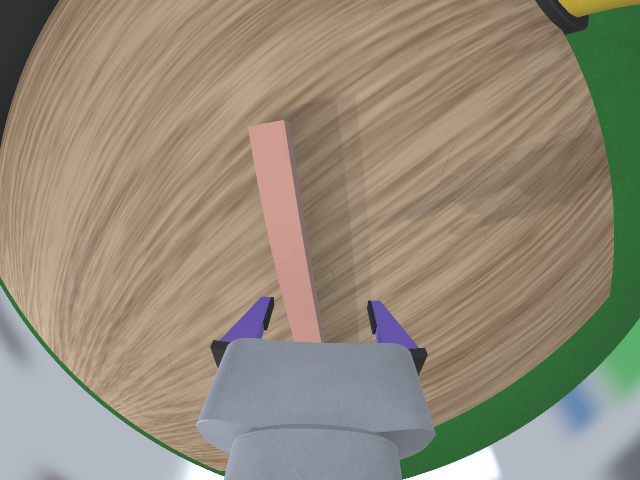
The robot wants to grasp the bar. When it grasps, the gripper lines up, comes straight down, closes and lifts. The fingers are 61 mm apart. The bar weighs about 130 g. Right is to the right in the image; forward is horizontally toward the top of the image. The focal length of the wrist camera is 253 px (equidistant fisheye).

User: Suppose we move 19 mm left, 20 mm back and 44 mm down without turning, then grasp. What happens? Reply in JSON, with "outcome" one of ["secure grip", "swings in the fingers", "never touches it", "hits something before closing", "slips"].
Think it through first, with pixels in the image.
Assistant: Open fingertips: (263, 287) and (335, 291)
Their height above the table: 9 mm
Way in: clear.
The fingers overlap it by 16 mm from their tips.
Width at the pads: 24 mm
Once gripped, the pads press on it about 10° from head-on.
Weight: about 130 g
Center of mass: (298, 284), 8 mm horizontally from the middle of where it's gripped
The pads can hold that.
Answer: {"outcome": "secure grip"}

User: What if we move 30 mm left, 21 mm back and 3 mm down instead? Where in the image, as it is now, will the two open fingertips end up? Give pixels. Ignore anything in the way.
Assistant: (237, 319) and (321, 325)

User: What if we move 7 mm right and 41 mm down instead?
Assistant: (292, 270) and (368, 272)

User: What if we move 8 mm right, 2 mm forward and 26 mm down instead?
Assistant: (290, 278) and (373, 280)

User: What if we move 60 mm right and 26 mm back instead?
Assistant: (363, 331) and (440, 327)
